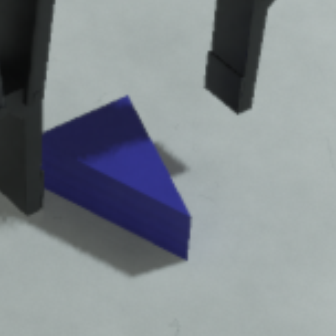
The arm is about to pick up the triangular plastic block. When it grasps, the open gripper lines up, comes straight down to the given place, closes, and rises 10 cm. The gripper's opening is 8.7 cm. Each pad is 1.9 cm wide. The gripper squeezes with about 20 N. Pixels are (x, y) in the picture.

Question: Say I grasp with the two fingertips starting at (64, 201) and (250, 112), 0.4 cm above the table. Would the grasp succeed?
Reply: Yes.
